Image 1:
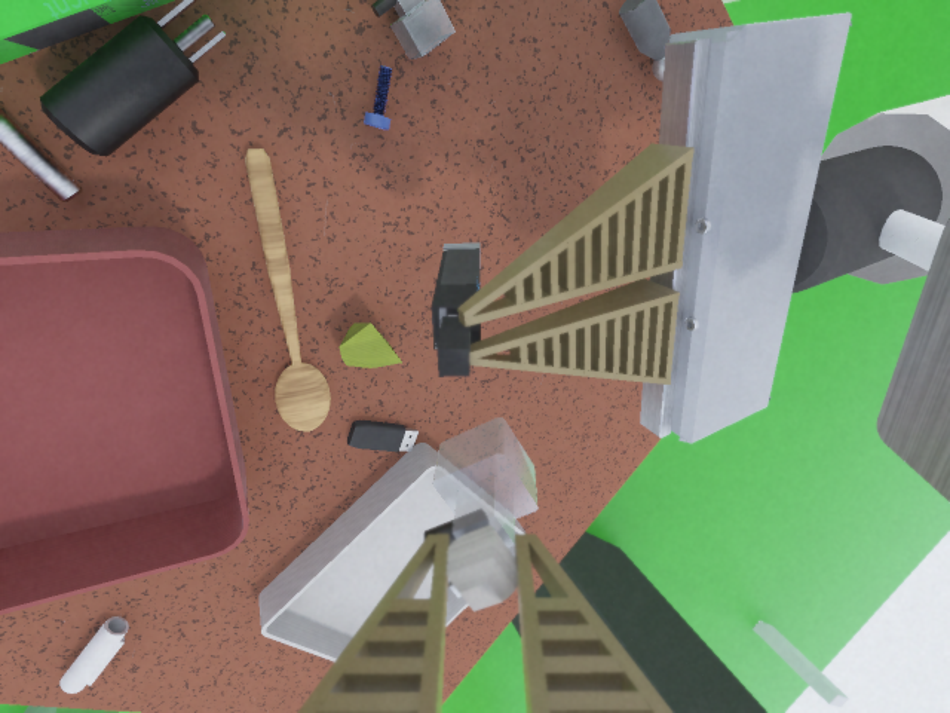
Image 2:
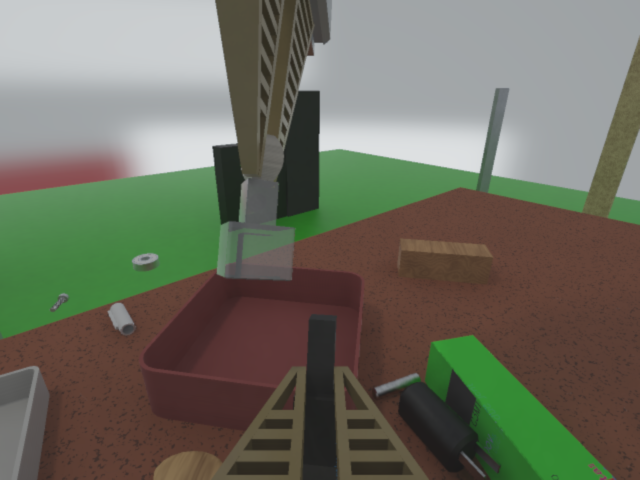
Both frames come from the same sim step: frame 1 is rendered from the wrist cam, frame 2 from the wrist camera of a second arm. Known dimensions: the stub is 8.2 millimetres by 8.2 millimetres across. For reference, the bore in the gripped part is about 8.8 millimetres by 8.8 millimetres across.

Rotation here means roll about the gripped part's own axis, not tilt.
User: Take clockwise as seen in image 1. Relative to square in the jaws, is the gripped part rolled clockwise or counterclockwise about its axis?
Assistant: counterclockwise
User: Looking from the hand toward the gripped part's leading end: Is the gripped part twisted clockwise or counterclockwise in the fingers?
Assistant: counterclockwise
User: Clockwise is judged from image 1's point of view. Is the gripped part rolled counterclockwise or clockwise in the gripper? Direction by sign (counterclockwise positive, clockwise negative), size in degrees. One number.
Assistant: 29
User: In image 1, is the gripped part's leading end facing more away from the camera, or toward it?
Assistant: away
